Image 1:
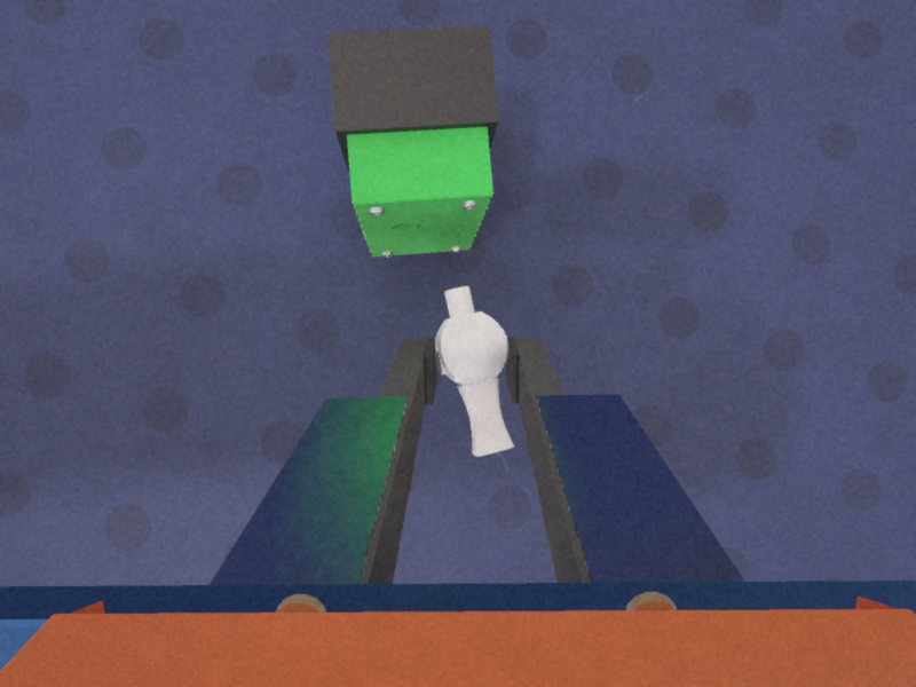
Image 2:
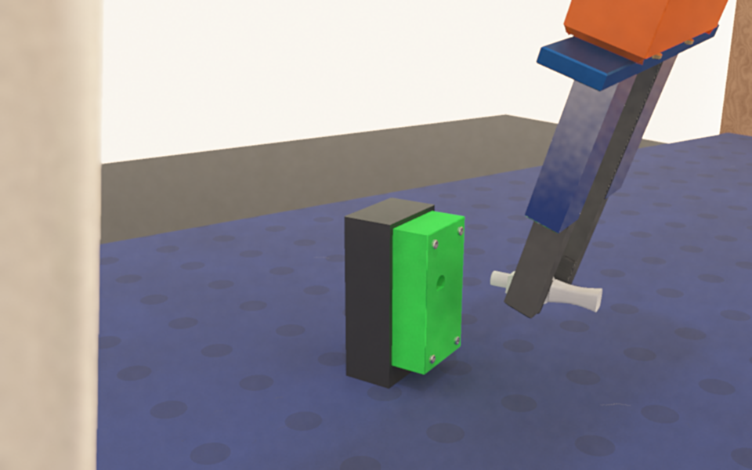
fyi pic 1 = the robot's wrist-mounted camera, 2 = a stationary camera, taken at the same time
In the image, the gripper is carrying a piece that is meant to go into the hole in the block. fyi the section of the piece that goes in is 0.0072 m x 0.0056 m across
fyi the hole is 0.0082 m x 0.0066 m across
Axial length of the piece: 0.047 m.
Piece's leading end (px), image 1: [456, 288]
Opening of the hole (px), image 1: [406, 227]
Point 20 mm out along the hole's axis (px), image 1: [412, 295]
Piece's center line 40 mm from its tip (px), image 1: [487, 425]
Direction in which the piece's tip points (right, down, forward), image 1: [-0.22, -0.98, -0.02]
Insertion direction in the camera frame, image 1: [-0.09, -1.00, 0.05]
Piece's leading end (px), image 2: [492, 278]
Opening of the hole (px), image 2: [440, 283]
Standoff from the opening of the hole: 19.4 mm
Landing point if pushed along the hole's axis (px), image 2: [454, 270]
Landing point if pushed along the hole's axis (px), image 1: [450, 221]

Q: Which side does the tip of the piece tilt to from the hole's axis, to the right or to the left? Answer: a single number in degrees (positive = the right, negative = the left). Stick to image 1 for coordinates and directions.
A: -8

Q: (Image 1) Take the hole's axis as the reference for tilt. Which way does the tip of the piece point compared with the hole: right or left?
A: Left

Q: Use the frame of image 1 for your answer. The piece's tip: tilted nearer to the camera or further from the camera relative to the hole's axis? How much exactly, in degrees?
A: Nearer, 3 degrees

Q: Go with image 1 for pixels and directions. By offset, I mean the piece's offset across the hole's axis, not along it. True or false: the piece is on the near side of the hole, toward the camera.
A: True

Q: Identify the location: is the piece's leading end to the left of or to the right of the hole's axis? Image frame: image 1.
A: Right

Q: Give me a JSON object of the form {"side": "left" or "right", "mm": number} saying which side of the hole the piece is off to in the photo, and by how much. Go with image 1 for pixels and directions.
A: {"side": "right", "mm": 12.8}

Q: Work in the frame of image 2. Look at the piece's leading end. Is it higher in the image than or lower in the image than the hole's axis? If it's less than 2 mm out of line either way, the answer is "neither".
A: Higher

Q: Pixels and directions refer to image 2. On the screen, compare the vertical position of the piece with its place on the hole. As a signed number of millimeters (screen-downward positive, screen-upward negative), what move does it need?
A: +7.1 mm
